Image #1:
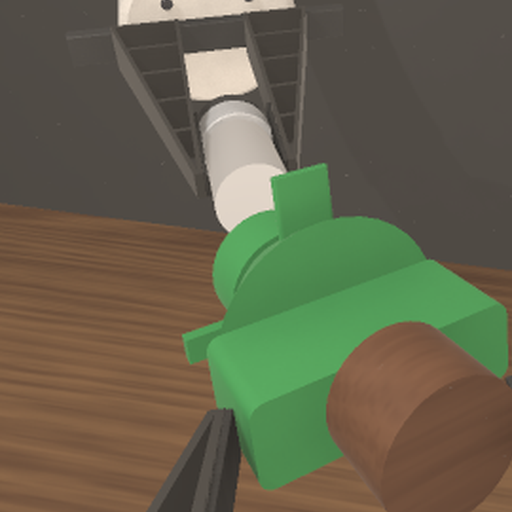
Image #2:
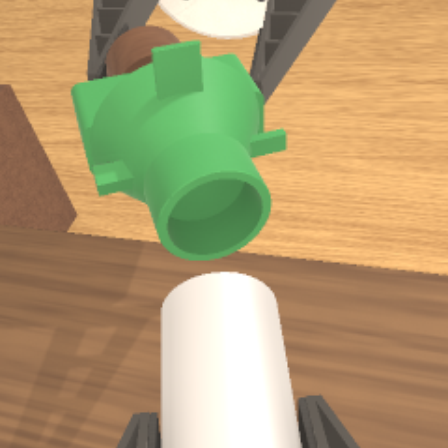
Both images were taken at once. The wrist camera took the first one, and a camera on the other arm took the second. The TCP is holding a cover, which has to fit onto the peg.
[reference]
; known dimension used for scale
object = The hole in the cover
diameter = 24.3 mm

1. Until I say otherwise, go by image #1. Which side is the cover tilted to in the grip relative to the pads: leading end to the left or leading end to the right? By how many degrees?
Left, 26 degrees
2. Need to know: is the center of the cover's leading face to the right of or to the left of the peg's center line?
Left
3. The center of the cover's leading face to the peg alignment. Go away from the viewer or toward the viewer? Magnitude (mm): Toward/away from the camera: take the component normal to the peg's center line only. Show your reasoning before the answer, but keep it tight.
Image #1: leading end at (270, 264), peg at (256, 202)
Image #2: leading end at (215, 218), peg at (219, 311)
Let g be the gap along the axis, d the offset away from image #1's camera, and s the offset to the right in image #1
s ≈ -1.8 mm
In image #1 it looks 15.7 mm out along the axis: 0.39 g + 0.92 d + 0.01 s = 15.7
In image #2 it looks 22.2 mm out along the axis: 0.78 g - 0.62 d + 0.1 s = 22.2
Solving: g = 31.6 mm, d = 3.7 mm
=> Toward, 3.7 mm
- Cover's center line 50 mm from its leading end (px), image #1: (368, 364)
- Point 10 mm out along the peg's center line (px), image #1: (261, 215)
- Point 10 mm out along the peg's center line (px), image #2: (216, 274)
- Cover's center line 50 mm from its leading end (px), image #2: (166, 107)
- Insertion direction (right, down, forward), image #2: [0.08, 0.63, -0.77]
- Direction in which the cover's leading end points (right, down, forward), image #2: [0.31, 0.60, -0.73]
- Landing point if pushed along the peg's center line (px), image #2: (225, 323)
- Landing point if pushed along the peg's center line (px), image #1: (254, 215)
